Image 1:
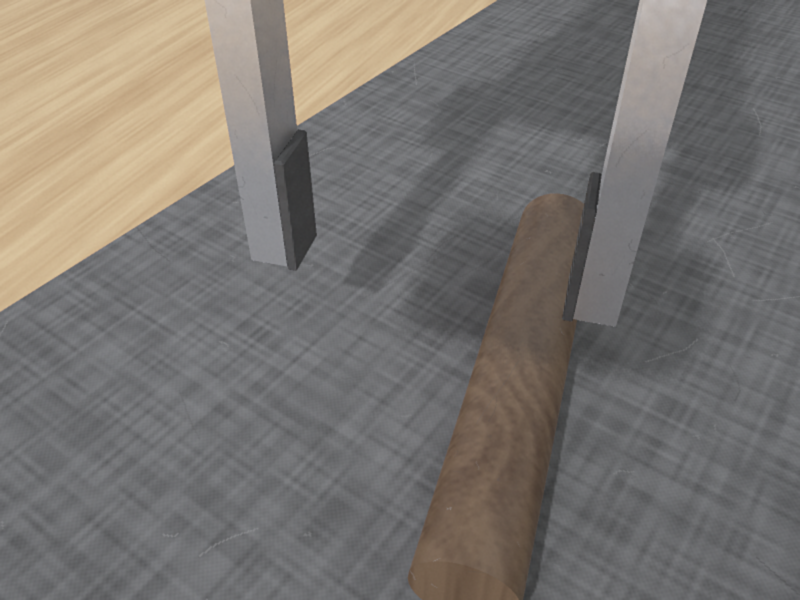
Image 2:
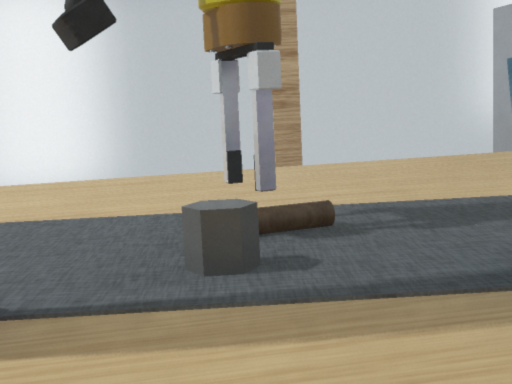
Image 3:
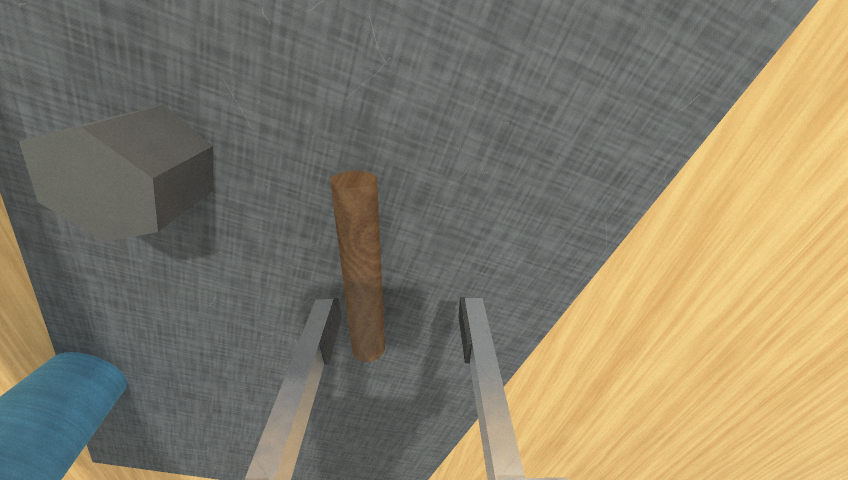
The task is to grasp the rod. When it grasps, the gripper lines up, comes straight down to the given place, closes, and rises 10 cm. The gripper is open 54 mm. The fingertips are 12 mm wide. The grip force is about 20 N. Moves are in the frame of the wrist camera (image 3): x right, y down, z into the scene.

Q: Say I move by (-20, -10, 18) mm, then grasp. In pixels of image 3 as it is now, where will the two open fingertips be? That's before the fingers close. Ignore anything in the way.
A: (311, 279) and (416, 278)

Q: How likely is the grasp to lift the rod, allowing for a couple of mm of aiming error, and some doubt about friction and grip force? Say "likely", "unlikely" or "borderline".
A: borderline

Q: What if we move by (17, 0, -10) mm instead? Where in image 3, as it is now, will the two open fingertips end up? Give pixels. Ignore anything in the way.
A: (375, 312) and (502, 311)

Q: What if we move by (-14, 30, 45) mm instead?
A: (336, 342) and (428, 341)
